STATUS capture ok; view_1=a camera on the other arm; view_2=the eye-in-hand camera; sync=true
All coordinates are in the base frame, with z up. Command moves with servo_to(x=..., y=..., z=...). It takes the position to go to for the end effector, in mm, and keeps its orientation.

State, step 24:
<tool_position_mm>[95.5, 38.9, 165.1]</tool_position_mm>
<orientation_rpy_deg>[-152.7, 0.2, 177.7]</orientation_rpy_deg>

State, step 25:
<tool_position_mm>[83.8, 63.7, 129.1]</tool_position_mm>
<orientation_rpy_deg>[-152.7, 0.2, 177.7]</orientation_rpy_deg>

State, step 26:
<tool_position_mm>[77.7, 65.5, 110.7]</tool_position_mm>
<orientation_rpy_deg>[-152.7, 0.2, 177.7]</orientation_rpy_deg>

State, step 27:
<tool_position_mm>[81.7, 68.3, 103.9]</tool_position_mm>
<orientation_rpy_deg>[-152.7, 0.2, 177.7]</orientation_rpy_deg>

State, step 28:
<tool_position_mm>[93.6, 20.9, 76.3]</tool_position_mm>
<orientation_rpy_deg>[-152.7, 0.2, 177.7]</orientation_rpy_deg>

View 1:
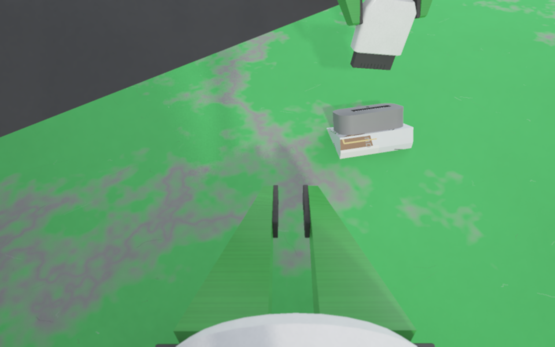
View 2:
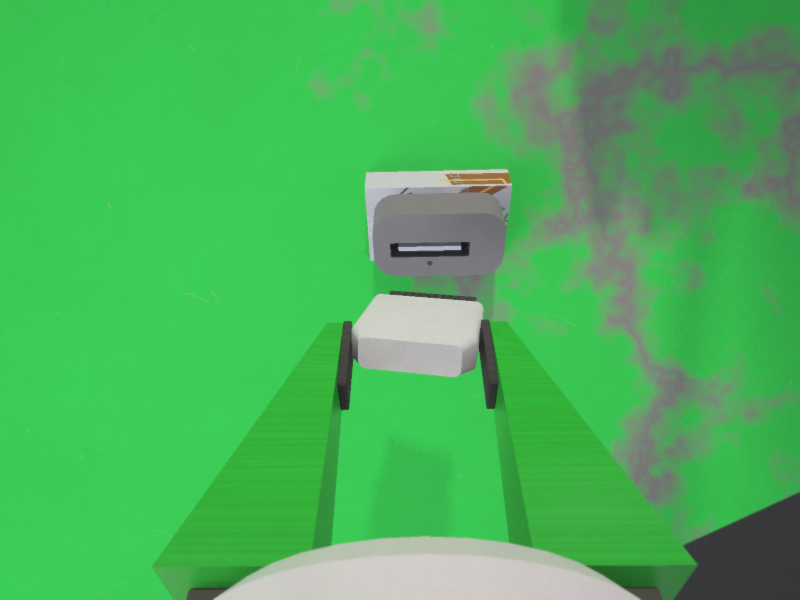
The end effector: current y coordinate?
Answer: 20.9
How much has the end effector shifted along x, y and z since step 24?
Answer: [-1.9, -18.0, -88.8]
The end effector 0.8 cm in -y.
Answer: servo_to(x=93.6, y=12.9, z=76.3)
